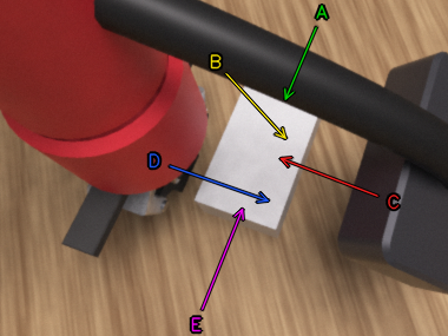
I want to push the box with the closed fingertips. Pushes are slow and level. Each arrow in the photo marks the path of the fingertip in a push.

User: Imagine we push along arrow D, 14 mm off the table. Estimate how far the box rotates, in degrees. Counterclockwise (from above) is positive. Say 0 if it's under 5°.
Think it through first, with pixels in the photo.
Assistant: The push goes from [169, 166] to [267, 200].
In the photo, it goes mostly right.
The center of mass is at [264, 153].
The push's line passes below the center of mass.
Pushing right, below the center of mass, turns it counterclockwise.
Answer: 41
